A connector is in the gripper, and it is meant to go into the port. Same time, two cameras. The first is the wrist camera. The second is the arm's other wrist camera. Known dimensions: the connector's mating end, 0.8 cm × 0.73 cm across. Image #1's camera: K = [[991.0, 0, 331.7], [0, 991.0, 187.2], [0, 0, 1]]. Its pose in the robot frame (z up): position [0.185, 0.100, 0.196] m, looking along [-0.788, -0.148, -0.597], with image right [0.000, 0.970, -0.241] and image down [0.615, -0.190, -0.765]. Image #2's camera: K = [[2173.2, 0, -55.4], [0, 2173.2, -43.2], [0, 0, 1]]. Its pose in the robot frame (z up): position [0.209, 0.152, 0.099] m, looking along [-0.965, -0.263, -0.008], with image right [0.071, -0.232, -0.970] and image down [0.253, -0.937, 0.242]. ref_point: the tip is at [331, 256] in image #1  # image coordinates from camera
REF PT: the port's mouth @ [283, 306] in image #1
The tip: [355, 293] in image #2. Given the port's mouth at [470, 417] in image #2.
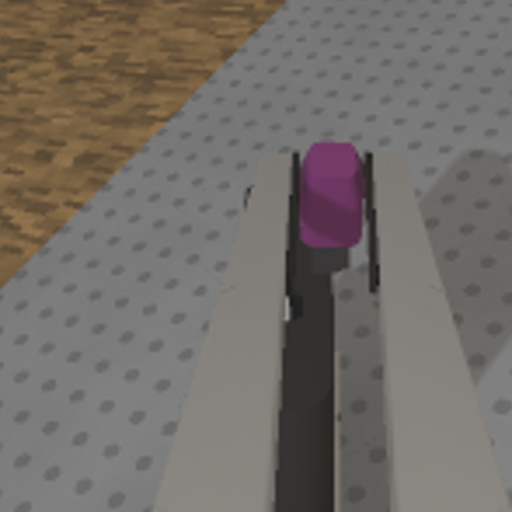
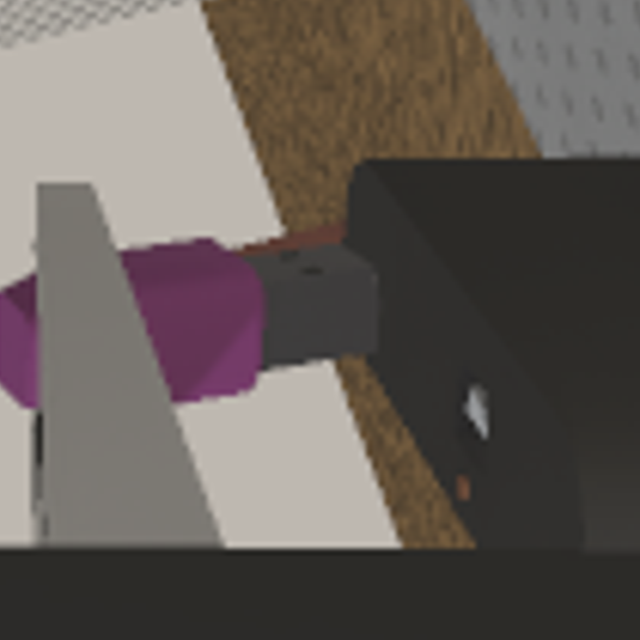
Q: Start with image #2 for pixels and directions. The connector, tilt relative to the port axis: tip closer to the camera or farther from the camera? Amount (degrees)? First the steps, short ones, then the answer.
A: If it were straight, the connector would be seen about 75° from end-on
It's seen about 59° from end-on
Its tail end leans 75 - 59 = 16° closer to the camera, so its tip points farther from the camera
Answer: Farther, 16°
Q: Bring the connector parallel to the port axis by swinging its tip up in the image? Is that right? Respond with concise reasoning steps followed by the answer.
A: Tip at [355, 293]
30 mm back along its center line: [36, 344]
If it were straight, that would be at [7, 300]
The difference has a component of 46.4 px down in the image
At about 12.27 px/mm, that's 46.4 / 12.27 = 3.8 mm
Its tail end leans asin(3.8 / 30) = 7° that way, so its tip points up in the image
Answer: No
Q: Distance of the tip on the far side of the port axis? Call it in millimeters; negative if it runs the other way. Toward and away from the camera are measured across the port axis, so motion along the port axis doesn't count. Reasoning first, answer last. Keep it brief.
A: Image #2: tip at [355, 293], port at [470, 417]
Image #1: tip at [331, 256], port at [283, 306]
Let g be the gap along the axis, d the offset away from image #2's camera, and s the offset downward in image #2
s ≈ -10.5 mm
In image #2 it looks 8.8 mm out along the axis: 0.96 g + 0.3 d + 0.01 s = 8.8
In image #1 it looks 9.4 mm out along the axis: 0.71 g + 0.65 d - 0.26 s = 9.4
Solving: g = 9.2 mm, d = 0.2 mm
Answer: 0.2
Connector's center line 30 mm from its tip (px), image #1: [332, 168]
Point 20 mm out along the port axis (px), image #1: [280, 229]
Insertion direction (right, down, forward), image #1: [0.00, 0.79, 0.62]
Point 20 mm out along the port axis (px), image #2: [238, 422]
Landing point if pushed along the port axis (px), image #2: [461, 291]
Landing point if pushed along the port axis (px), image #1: [331, 290]
